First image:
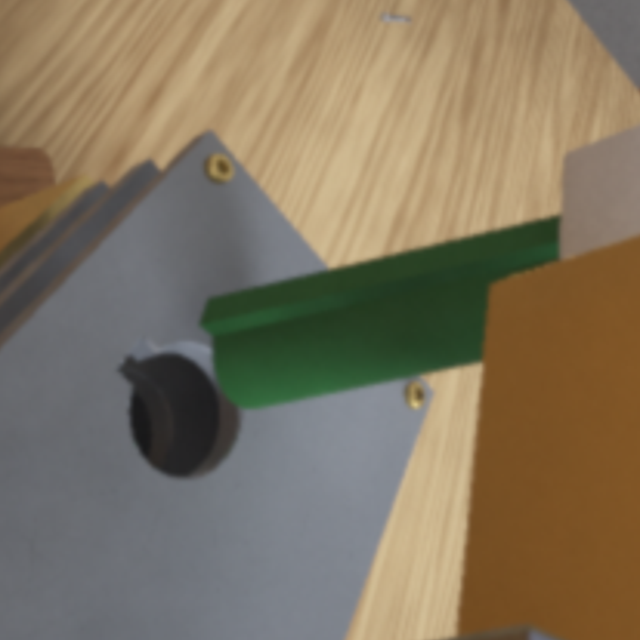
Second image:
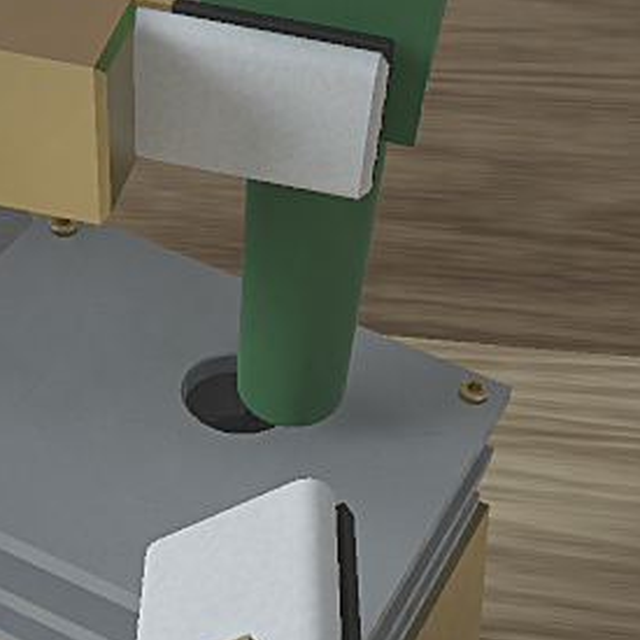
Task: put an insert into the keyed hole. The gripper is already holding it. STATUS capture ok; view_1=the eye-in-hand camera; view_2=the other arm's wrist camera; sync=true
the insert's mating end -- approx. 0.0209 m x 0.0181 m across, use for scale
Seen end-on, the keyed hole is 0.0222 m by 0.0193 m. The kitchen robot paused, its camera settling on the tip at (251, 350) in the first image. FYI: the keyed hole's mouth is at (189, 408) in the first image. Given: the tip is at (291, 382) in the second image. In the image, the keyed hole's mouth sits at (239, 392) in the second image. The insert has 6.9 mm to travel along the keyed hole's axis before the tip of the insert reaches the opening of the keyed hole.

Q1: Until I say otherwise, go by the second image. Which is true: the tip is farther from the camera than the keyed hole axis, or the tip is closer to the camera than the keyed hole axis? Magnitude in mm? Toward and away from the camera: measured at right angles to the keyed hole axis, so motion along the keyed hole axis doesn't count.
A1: 3.6 mm closer

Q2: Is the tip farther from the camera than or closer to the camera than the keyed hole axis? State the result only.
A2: closer

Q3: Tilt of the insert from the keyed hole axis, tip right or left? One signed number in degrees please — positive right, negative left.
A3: 0

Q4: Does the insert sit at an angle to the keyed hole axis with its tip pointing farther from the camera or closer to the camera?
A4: farther

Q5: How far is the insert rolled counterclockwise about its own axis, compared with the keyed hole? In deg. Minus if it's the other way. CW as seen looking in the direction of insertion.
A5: +16

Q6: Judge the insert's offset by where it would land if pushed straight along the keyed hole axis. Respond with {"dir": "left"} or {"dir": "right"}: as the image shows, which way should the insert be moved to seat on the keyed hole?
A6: {"dir": "left"}
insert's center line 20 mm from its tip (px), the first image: (364, 324)
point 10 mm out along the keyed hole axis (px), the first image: (238, 392)
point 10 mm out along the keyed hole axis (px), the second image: (242, 348)
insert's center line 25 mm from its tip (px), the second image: (302, 281)
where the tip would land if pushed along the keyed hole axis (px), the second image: (287, 411)
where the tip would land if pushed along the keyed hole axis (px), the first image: (219, 361)

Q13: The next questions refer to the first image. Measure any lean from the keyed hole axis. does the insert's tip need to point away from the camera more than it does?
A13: yes
